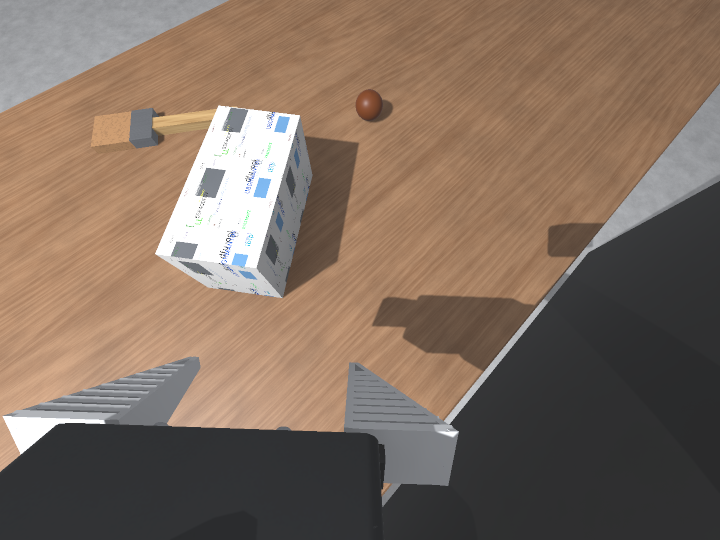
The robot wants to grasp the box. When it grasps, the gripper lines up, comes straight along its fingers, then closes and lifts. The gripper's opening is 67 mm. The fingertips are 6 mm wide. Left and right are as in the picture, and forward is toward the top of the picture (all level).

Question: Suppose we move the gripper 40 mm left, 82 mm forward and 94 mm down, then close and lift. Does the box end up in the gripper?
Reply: No

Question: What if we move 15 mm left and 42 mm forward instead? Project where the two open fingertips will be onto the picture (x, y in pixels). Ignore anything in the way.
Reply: (185, 274) and (320, 279)

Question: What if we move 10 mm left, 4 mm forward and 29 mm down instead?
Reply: (208, 358) and (331, 362)

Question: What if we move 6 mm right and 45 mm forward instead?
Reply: (229, 269) and (362, 273)

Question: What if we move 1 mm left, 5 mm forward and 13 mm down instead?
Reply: (212, 352) and (347, 357)

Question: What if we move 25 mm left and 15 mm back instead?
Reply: (133, 399) and (290, 405)

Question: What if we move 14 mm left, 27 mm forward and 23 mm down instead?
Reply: (204, 313) and (324, 317)

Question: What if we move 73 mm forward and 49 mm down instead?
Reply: (255, 256) and (351, 260)

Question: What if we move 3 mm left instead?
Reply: (192, 362) and (341, 367)
